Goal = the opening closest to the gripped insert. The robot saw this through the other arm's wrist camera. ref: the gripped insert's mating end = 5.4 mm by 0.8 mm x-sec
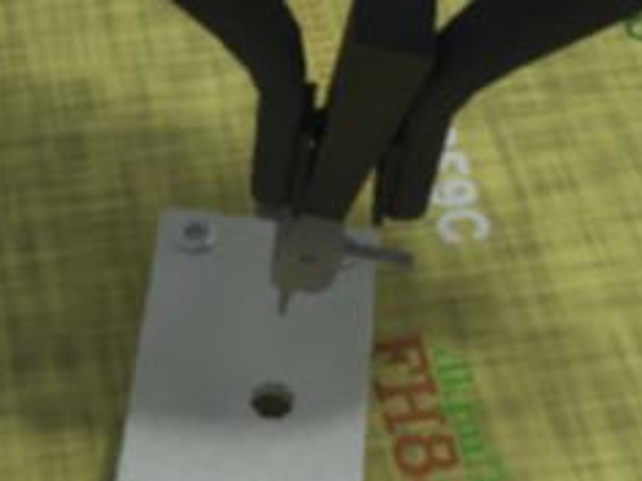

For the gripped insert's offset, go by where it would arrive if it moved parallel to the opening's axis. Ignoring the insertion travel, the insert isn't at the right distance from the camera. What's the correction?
Move it farther from the camera.
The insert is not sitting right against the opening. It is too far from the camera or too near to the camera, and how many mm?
Too near to the camera, by 5 mm.
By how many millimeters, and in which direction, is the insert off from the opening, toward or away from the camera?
5 mm toward the camera
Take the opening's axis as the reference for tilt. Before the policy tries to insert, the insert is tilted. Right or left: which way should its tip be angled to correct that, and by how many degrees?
Right, 8.6 degrees
